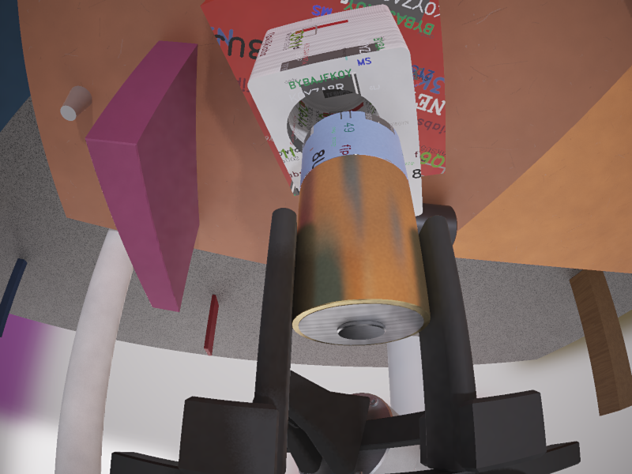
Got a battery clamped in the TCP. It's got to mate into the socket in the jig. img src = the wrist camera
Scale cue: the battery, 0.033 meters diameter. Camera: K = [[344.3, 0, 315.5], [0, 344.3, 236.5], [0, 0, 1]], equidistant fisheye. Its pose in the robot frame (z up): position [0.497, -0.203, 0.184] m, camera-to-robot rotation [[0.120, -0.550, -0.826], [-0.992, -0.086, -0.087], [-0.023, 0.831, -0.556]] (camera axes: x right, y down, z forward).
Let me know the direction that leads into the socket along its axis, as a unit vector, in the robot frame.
[0.00, 0.00, -1.00]
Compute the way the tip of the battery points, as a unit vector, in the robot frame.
[0.00, 0.00, -1.00]
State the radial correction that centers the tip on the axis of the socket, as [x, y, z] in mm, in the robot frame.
[-2.6, 5.5, 0.0]
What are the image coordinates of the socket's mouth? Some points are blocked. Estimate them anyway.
[333, 128]
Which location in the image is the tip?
[351, 150]
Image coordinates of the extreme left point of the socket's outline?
[287, 131]
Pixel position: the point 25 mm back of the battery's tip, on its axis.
[355, 207]
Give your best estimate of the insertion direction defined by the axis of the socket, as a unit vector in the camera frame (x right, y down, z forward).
[0.02, -0.83, 0.56]
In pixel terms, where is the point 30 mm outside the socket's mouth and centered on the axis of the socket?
[335, 188]
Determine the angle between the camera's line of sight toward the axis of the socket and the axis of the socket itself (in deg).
38
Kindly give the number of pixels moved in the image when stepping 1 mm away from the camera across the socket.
2.1
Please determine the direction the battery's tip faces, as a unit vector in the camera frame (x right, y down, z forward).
[0.02, -0.83, 0.56]
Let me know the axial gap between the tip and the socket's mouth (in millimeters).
14
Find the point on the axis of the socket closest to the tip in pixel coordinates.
[334, 153]
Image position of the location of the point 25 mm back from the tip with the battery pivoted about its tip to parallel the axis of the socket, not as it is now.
[355, 207]
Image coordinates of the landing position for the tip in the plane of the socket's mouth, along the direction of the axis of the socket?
[350, 125]
